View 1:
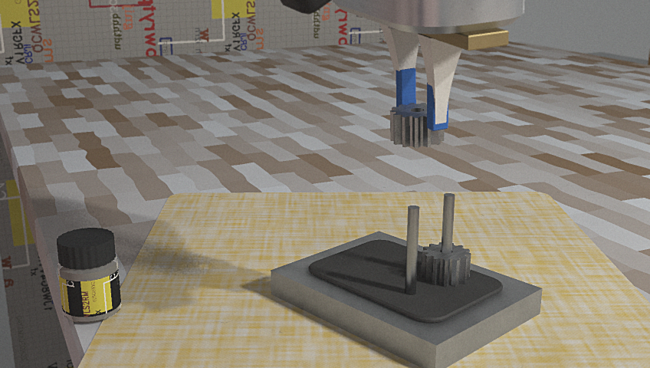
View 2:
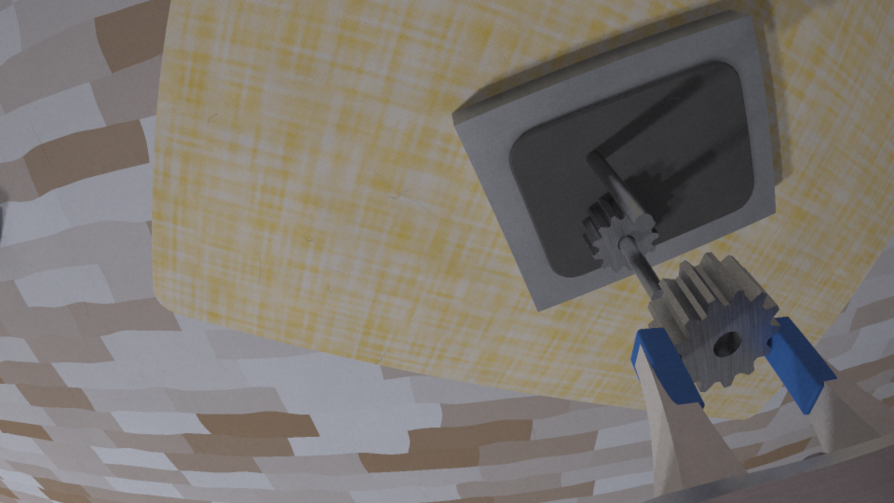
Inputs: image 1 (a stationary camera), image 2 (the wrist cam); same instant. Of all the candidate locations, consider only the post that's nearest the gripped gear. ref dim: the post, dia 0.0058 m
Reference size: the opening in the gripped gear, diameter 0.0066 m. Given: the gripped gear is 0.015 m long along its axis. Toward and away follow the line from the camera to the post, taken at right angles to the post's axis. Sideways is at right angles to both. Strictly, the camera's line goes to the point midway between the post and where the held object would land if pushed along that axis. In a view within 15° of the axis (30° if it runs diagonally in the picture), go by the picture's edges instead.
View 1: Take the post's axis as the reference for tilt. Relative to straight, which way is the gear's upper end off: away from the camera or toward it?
Its upper end is off toward the camera.

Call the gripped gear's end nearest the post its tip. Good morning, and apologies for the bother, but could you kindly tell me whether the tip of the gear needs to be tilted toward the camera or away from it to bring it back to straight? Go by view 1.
Toward

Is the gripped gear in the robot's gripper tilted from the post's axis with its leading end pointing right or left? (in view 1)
right

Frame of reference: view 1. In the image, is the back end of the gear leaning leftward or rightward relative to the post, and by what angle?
Leftward, 2.3°

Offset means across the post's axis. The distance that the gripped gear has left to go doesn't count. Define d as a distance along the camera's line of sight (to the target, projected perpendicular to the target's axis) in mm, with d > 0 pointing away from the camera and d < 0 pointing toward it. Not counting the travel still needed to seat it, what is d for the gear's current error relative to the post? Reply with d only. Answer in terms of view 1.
1.0

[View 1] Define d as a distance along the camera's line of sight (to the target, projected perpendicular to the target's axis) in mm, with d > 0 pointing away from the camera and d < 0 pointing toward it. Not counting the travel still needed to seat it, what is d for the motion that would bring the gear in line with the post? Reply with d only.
-1.0

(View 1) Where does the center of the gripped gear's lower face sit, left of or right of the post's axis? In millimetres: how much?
right, 0.5 mm
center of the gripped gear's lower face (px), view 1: [417, 139]
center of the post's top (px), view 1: [413, 207]
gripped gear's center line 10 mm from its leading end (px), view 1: [417, 119]
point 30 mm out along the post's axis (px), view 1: [415, 148]
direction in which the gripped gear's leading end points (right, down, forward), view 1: [0.05, 0.93, 0.37]
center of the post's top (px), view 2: [643, 223]
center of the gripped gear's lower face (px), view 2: [699, 303]
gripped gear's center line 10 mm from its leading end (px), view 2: [718, 330]
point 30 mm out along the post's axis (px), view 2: [690, 288]
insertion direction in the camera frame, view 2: [-0.04, -0.54, 0.84]
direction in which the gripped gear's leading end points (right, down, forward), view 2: [0.01, -0.48, 0.88]
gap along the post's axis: 34.6 mm
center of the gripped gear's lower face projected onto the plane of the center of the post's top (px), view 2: [645, 225]
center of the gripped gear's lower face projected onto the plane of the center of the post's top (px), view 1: [414, 206]

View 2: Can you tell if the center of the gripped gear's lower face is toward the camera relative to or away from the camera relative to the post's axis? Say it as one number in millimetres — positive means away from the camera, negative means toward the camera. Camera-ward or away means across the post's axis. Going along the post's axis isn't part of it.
1.1
